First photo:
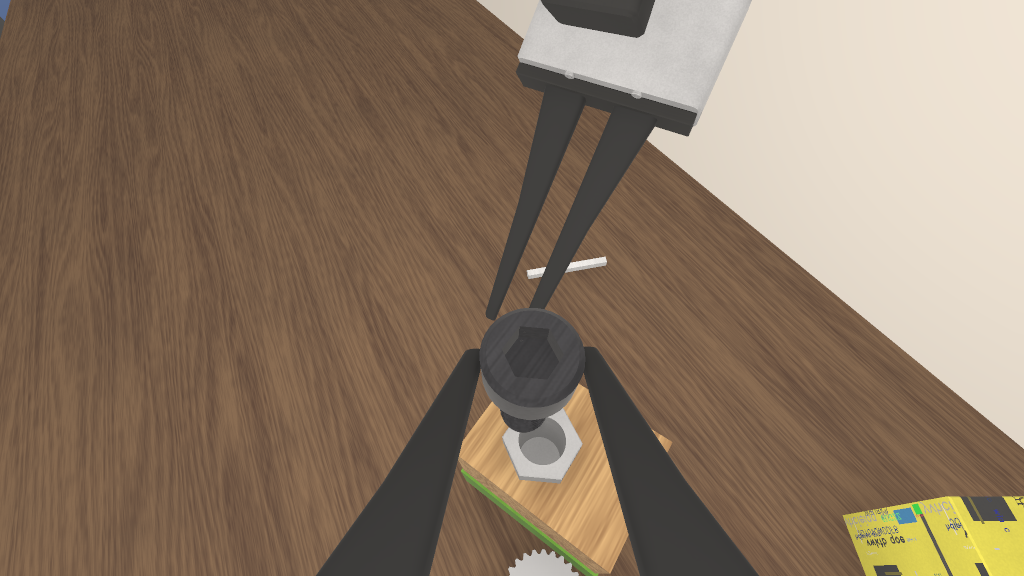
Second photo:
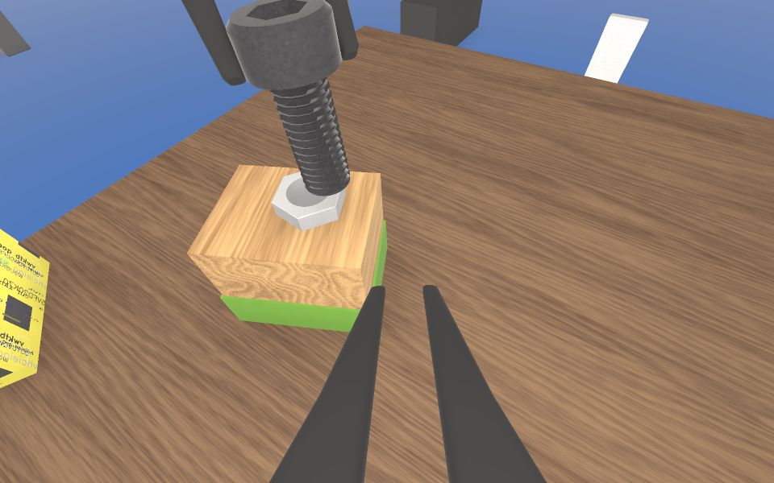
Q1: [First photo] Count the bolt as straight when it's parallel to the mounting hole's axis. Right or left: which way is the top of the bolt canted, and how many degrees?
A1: Right, 2.5 degrees

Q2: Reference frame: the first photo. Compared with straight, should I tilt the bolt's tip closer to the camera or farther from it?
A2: Closer to the camera.

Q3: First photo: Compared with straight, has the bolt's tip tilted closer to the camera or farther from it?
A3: Farther from the camera.

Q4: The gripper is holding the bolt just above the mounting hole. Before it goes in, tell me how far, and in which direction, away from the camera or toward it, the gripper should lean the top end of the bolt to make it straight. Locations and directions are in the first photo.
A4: 3.5 degrees, away from the camera

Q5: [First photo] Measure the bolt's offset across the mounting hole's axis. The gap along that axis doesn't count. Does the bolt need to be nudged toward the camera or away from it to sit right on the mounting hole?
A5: Toward it

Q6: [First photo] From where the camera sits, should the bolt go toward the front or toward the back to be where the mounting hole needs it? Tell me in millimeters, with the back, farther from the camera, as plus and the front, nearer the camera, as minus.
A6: -9.1 mm

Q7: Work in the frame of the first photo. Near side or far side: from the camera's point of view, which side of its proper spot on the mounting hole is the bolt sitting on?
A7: Far side

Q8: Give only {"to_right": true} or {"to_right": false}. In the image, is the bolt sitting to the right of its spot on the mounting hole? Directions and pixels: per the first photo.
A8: {"to_right": false}
